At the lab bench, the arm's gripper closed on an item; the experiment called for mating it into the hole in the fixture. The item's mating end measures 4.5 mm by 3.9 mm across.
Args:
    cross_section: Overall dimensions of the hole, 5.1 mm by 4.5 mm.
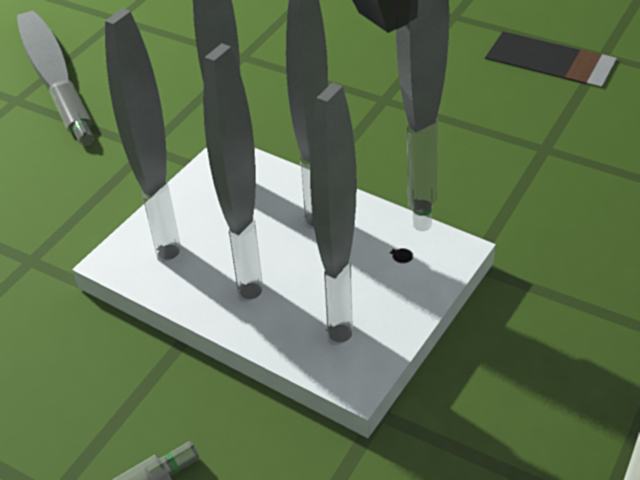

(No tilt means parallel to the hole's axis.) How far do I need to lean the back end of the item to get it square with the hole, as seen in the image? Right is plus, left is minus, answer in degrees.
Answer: 2°

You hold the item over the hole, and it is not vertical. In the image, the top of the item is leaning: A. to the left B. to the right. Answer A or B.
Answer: A

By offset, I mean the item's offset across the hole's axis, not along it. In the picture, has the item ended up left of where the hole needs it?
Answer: No

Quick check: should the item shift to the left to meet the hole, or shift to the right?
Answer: It should shift to the left.

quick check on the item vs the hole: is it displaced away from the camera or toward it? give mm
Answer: toward the camera, 2.5 mm

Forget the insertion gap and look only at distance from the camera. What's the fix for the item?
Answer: Move it away from the camera.

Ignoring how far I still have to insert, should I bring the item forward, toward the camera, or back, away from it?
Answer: I should bring it back.

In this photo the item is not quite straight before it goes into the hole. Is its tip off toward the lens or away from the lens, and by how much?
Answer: Toward the lens, 2°

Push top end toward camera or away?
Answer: toward

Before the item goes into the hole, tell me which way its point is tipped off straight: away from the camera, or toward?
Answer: Toward

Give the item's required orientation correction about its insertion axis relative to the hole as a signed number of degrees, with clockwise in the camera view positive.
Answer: -21°

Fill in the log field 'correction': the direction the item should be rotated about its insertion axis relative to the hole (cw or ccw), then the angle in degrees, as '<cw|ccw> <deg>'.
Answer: ccw 21
